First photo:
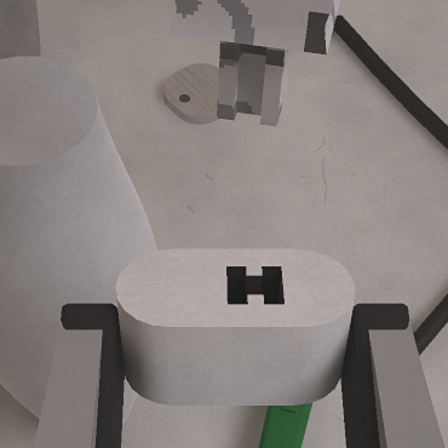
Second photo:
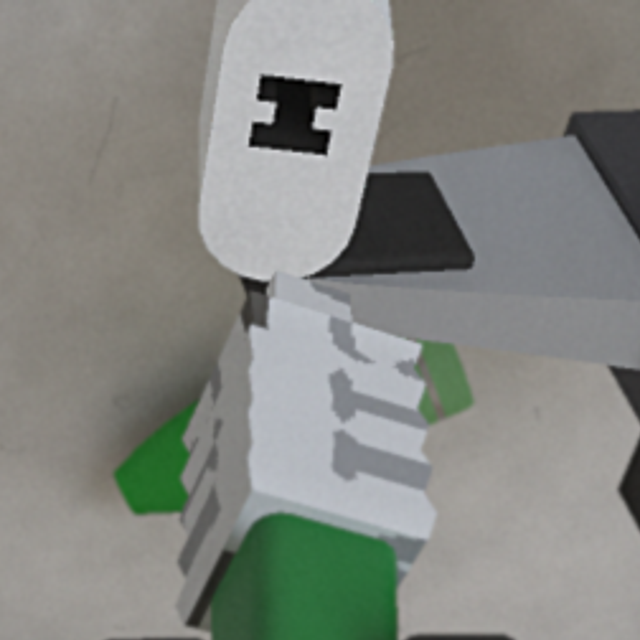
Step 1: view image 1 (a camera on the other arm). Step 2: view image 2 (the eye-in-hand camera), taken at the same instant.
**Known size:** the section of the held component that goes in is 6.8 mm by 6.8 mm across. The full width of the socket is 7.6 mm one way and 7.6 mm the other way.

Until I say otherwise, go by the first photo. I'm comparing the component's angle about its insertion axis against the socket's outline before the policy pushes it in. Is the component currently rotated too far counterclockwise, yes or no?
No.
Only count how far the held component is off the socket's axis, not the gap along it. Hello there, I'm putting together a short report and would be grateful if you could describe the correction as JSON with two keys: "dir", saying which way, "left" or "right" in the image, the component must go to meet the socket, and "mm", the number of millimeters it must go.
{"dir": "right", "mm": 1.5}
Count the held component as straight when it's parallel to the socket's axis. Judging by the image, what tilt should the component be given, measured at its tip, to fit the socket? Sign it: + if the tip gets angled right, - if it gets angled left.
2°
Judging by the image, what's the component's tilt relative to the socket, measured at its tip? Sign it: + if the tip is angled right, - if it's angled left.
-2°
